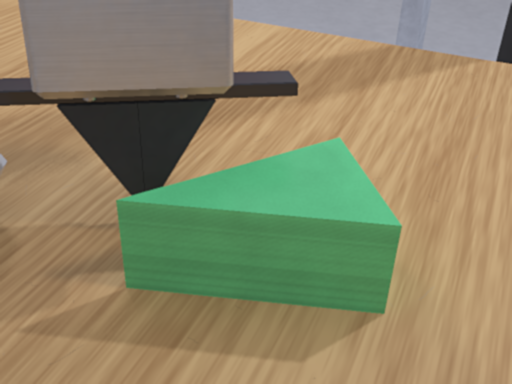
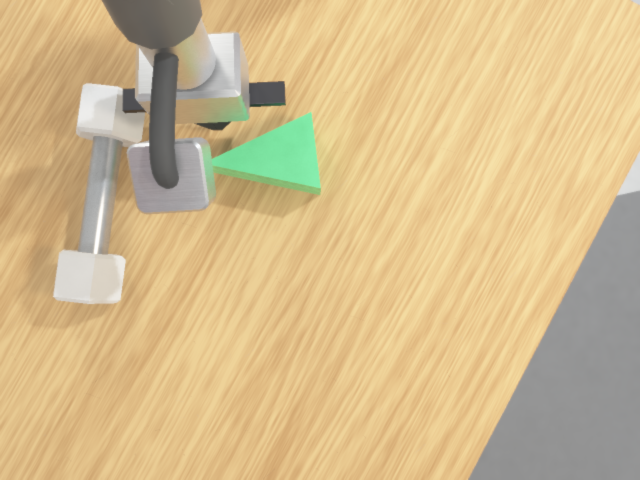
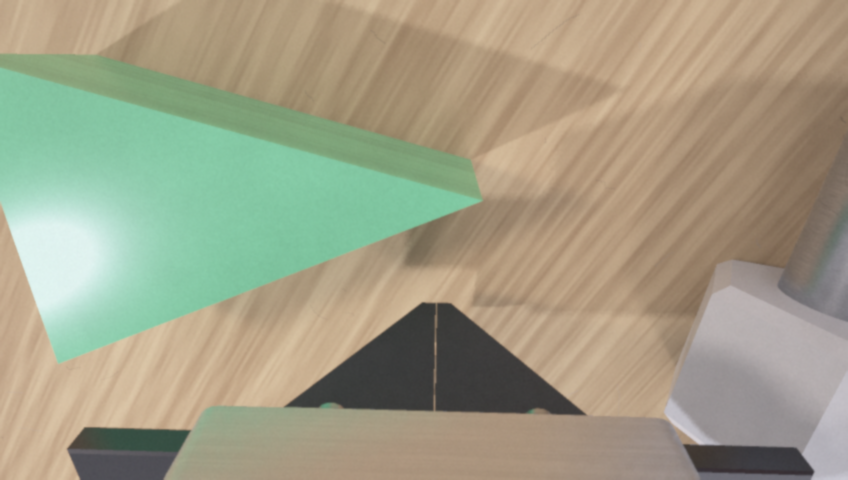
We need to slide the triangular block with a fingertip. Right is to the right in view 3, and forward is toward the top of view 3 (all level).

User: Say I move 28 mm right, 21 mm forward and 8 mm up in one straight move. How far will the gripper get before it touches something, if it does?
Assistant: All the way

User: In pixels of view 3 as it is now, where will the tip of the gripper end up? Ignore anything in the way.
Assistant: (554, 266)

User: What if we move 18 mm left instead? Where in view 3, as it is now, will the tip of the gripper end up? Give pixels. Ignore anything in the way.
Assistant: (370, 325)
